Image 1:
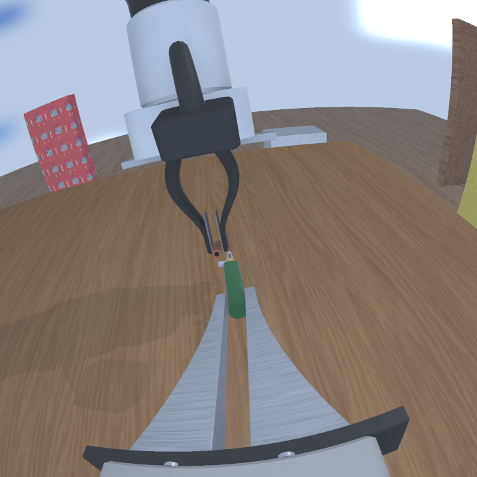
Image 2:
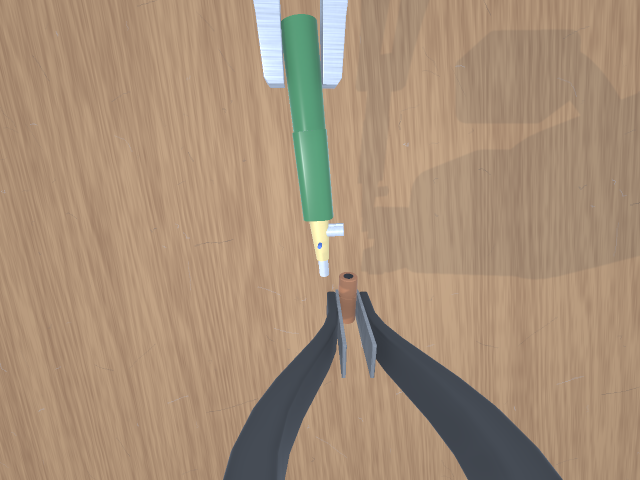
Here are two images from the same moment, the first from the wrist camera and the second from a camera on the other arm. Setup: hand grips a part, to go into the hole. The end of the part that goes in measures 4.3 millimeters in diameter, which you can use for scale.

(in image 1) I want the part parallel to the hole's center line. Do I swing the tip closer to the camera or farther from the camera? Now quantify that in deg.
2° closer

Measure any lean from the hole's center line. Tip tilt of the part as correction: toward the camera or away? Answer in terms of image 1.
As correction, the tip should be tilted 2° toward the camera.

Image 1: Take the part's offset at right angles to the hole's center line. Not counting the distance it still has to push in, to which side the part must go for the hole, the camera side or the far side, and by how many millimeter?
To the far side, 2 mm.

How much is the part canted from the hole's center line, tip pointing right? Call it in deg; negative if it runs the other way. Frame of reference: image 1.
-5

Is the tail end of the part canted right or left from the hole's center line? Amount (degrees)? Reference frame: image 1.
5° right
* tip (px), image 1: (229, 253)
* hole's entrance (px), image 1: (216, 254)
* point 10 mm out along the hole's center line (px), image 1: (216, 258)
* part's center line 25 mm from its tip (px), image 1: (231, 265)
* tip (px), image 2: (324, 274)
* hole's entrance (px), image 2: (348, 276)
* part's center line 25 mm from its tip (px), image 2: (319, 222)
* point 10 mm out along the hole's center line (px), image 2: (349, 256)
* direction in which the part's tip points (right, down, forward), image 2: [0.10, 0.92, 0.39]
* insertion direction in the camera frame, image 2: [0.01, 0.92, 0.39]
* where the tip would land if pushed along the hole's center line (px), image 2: (324, 275)
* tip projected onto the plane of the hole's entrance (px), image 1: (229, 253)
